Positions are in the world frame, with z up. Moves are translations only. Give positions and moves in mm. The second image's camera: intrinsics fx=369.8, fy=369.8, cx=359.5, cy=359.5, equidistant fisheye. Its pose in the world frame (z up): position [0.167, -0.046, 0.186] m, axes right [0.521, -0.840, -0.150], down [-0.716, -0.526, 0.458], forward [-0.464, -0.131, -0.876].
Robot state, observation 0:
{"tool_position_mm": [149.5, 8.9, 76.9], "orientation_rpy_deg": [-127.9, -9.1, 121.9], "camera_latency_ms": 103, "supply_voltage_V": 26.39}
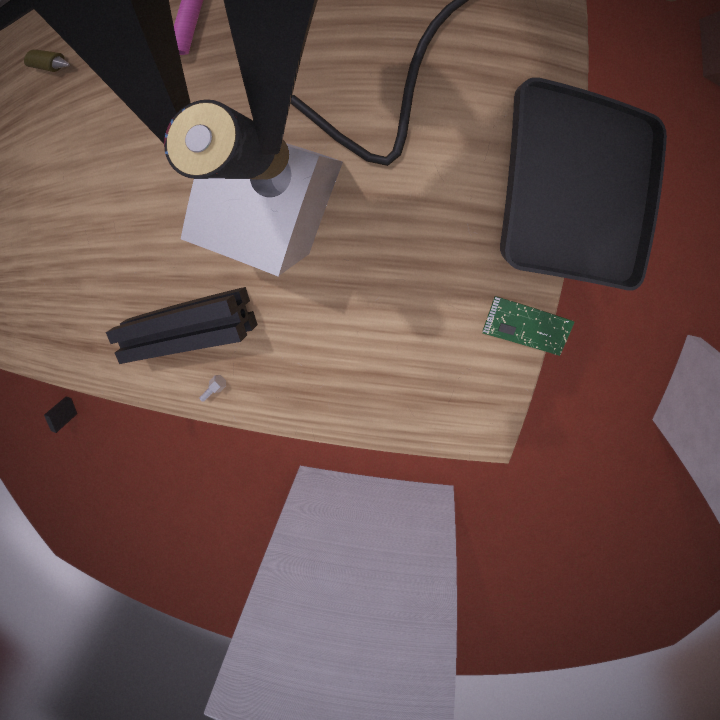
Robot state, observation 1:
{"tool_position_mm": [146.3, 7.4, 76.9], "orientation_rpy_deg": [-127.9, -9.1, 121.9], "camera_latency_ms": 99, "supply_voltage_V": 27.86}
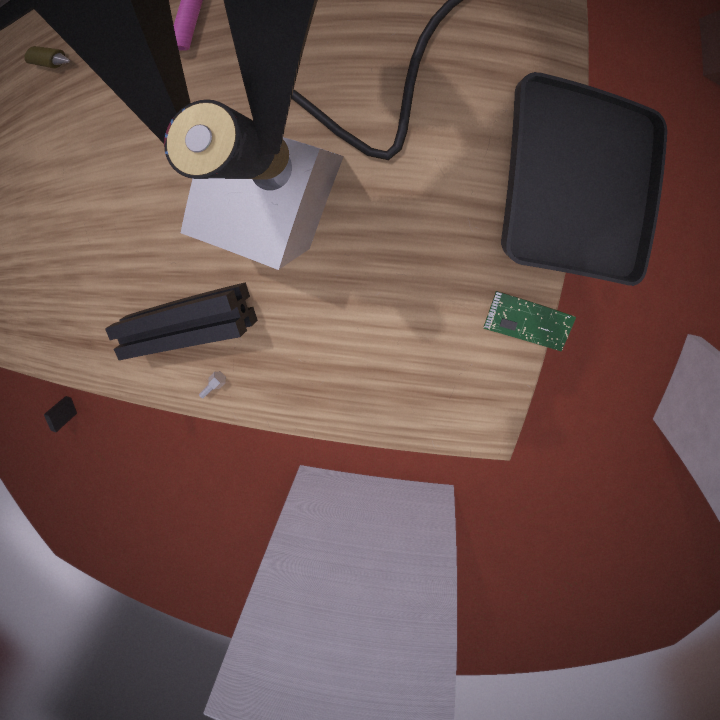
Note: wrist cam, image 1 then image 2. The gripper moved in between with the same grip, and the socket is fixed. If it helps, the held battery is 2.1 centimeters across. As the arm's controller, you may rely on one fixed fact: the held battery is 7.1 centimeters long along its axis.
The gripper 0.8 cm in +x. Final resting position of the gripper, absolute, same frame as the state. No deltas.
[154.3, 7.4, 76.9]

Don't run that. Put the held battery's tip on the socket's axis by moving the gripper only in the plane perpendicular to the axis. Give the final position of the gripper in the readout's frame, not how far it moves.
[138.9, 10.1, 76.9]

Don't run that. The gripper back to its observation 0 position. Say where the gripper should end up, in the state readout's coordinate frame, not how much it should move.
[149.5, 8.9, 76.9]
